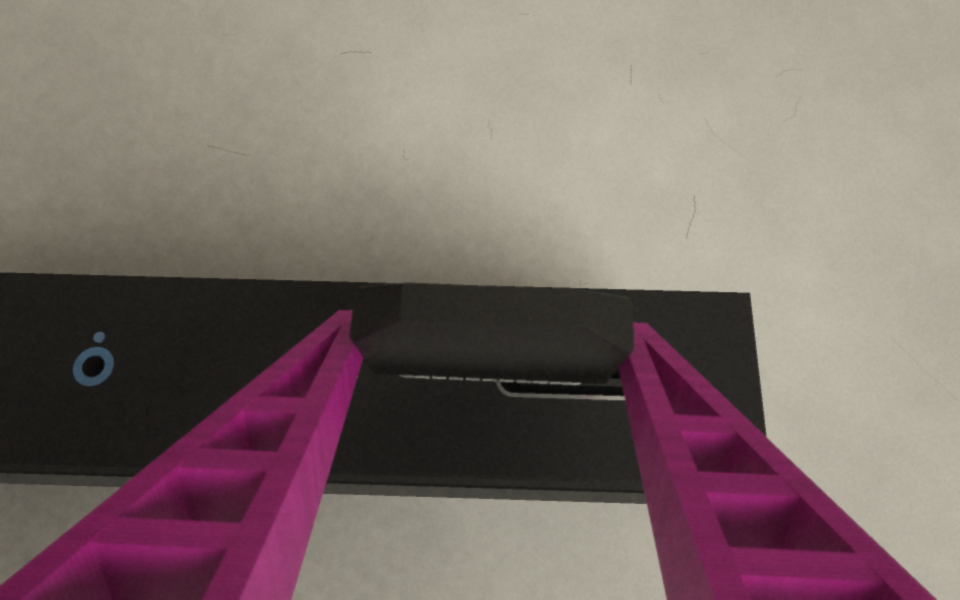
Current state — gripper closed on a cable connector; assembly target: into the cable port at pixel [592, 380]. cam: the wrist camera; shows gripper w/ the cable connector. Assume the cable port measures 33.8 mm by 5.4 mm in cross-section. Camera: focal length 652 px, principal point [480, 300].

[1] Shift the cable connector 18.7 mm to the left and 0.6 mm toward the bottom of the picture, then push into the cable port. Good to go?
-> No. That move goes the wrong way. Shift the cable connector 18.7 mm to the right and 0.6 mm toward the bottom of the picture. Then push it straight in.
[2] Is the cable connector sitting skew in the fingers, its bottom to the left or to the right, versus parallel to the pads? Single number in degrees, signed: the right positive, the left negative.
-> 0.0
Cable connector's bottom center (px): [490, 368]
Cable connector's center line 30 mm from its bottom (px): [492, 312]
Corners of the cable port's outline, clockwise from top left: [501, 363], [683, 369], [686, 398], [501, 392]
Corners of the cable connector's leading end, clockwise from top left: [396, 350], [585, 359], [585, 385], [394, 377]
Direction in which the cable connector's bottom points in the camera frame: [0.00, 0.33, 0.94]
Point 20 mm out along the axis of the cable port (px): [613, 352]
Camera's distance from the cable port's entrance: 12.1 cm
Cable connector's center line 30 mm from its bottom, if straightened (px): [492, 312]
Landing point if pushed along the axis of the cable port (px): [489, 377]
